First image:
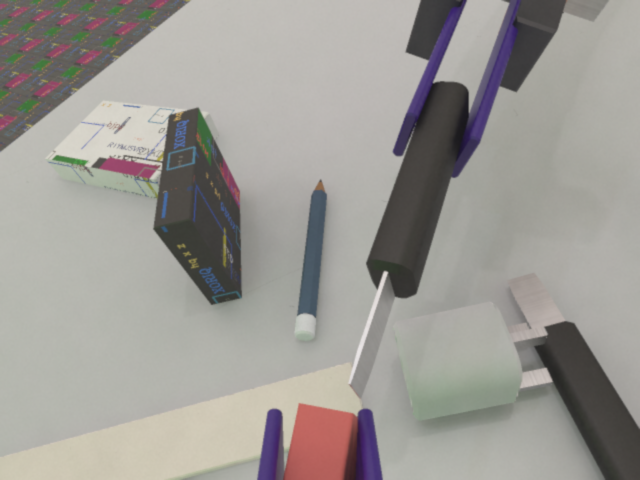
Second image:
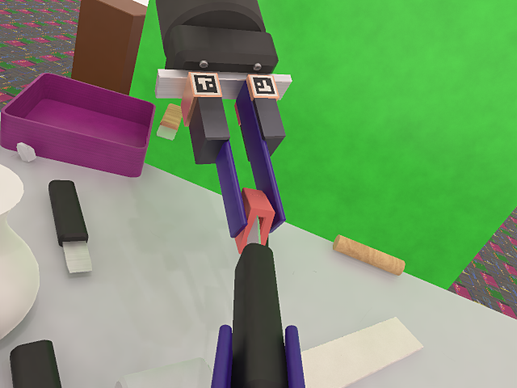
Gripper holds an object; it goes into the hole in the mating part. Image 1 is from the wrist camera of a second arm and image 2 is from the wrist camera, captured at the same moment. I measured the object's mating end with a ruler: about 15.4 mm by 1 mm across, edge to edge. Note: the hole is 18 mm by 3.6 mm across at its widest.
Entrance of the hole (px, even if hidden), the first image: [334, 415]
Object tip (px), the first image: [354, 391]
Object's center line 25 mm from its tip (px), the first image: [384, 301]
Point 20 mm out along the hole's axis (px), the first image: [348, 339]
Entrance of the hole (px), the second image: [256, 233]
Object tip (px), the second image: [252, 226]
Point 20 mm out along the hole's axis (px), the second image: [264, 252]
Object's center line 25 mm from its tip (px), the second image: [253, 253]
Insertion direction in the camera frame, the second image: [-0.19, -0.39, 0.90]
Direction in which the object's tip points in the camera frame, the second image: [-0.03, -0.40, 0.91]
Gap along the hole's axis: 6 mm
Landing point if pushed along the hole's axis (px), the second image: [250, 221]
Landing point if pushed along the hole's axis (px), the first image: [350, 416]
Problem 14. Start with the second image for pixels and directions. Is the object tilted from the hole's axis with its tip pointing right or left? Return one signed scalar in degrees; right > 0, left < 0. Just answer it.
9
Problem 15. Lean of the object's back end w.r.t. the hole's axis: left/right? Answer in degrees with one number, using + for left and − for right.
9
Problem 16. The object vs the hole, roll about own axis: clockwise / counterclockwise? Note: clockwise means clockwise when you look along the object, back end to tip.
Clockwise
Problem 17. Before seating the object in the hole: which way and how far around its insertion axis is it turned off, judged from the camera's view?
clockwise 5°
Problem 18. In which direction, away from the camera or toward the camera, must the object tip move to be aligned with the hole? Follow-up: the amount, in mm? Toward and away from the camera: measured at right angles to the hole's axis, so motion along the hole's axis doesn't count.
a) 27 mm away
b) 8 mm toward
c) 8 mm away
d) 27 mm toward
c
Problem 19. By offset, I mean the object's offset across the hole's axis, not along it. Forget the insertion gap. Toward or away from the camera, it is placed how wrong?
Too much toward the camera
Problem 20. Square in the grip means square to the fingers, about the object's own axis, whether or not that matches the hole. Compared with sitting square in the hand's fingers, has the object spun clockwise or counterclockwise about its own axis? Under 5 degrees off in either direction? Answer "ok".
Clockwise
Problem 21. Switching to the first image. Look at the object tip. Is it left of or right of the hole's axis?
Right
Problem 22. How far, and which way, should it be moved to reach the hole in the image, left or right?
4 mm left
